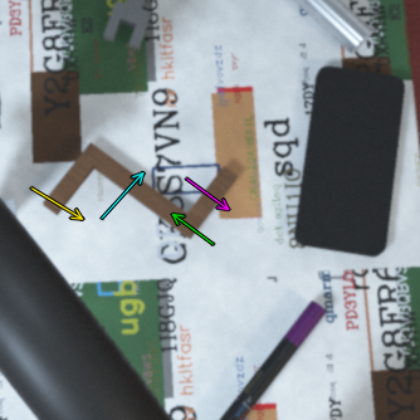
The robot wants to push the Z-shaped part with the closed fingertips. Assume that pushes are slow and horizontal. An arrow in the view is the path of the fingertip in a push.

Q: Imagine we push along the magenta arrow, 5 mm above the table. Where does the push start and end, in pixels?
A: From [186, 178] to [228, 209]

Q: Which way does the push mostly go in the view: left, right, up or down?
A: right

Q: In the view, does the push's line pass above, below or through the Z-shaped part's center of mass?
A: Above it

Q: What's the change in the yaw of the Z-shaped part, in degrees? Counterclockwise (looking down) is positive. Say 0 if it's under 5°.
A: -11
